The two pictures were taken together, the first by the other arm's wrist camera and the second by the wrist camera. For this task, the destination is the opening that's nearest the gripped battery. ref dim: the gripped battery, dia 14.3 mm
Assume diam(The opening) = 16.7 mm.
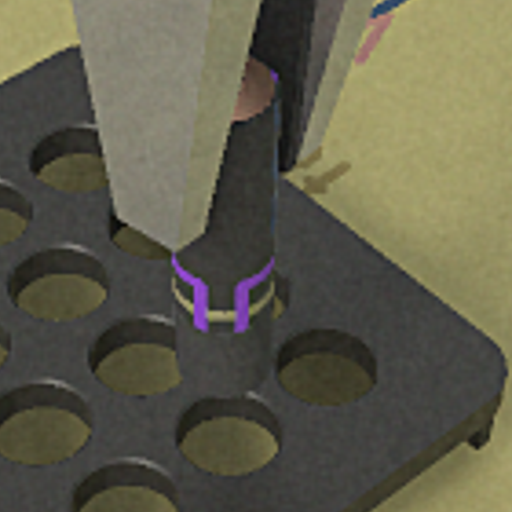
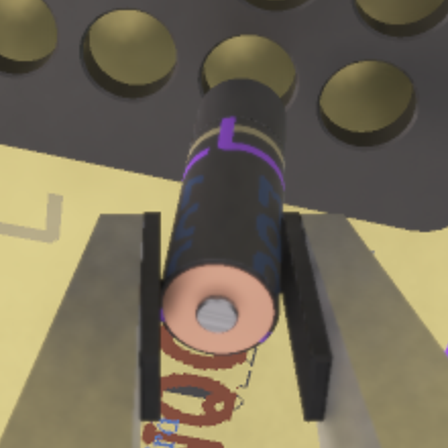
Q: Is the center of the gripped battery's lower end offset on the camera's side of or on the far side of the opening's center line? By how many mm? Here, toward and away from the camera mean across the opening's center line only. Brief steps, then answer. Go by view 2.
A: View 2: tip at (241, 118), opening at (248, 81)
View 1: tip at (224, 362), opening at (229, 431)
Let g be the gap along the axis, d the offset away from view 2's camera, and s the offset to the right in view 2
s ≈ -0.5 mm
In view 2 it looks 5.9 mm out along the axis: 0.41 g + 0.91 d = 5.9
In view 1 it looks 10.1 mm out along the axis: 0.64 g - 0.5 d + 0.59 s = 10.1
Solving: g = 15.8 mm, d = -0.6 mm
=> camera's side, 0.6 mm
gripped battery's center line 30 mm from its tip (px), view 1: (223, 210)
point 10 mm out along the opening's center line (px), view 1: (229, 389)
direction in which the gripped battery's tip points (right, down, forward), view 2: [0.13, -0.54, 0.83]
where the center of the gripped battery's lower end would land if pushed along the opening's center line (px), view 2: (245, 77)
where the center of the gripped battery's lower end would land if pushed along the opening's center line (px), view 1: (224, 431)
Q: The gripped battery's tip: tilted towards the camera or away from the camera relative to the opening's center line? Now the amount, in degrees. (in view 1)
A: 0°
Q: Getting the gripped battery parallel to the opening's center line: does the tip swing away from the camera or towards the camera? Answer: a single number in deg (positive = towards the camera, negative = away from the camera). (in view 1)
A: 0
